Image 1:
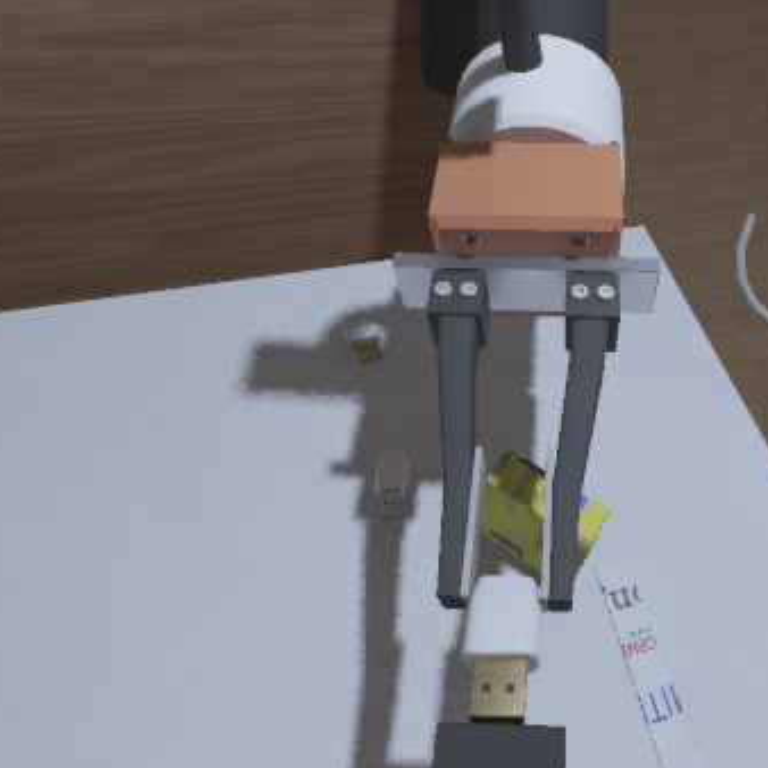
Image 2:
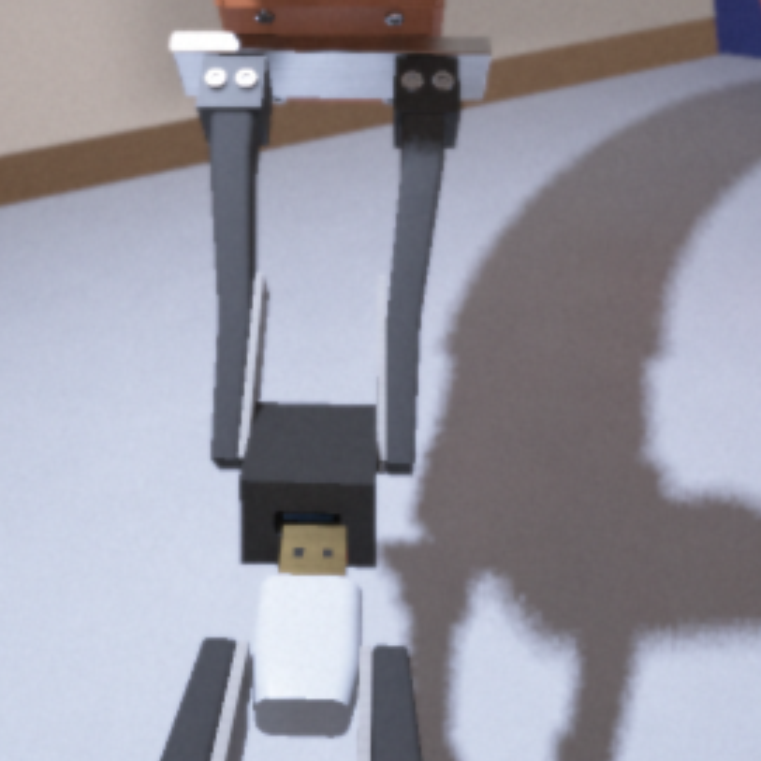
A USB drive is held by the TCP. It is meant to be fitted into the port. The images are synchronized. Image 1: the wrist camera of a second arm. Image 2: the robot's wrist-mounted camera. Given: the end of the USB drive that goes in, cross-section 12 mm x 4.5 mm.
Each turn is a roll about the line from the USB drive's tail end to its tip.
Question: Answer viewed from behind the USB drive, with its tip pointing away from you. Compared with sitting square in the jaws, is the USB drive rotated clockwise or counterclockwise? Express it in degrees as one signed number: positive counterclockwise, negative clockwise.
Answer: 0
